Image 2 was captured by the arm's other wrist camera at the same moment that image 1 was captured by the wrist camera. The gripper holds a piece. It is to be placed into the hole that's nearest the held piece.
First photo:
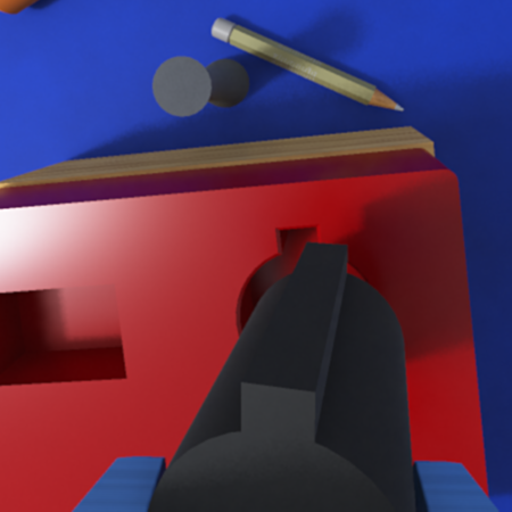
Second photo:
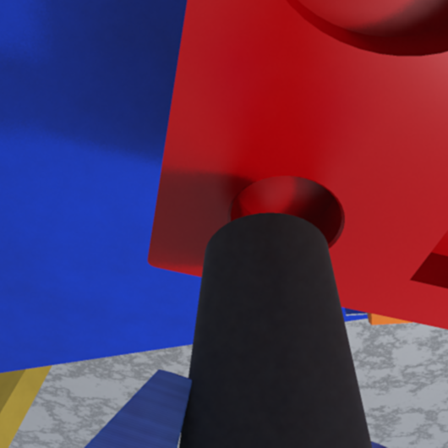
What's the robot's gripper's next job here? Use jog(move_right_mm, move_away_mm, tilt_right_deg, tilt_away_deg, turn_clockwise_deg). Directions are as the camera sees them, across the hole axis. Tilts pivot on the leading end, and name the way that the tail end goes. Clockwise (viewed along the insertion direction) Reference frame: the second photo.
jog(5.8, 0.0, -5, -2, -7)

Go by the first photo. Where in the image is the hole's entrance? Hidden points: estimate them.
[307, 319]

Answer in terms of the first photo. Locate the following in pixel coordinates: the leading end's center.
[325, 344]

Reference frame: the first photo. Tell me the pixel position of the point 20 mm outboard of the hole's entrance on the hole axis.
[302, 359]

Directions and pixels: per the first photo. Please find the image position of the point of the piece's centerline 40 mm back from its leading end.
[297, 468]

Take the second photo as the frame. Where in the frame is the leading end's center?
[267, 257]

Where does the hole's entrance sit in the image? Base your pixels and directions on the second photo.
[285, 222]

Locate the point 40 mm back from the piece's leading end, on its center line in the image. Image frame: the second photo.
[273, 398]

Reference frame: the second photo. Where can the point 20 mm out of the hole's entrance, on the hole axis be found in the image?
[285, 267]

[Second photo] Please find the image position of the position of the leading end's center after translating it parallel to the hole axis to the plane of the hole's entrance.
[269, 221]

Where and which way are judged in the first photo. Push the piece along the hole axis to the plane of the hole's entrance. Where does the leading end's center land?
[326, 313]

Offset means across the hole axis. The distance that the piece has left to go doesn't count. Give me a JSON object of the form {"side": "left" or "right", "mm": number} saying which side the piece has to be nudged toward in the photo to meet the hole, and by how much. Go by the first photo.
{"side": "left", "mm": 5.3}

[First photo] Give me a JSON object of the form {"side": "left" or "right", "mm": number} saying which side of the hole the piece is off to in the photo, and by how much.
{"side": "right", "mm": 5.3}

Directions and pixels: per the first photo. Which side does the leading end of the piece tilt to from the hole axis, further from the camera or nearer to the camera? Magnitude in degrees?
nearer, 1°
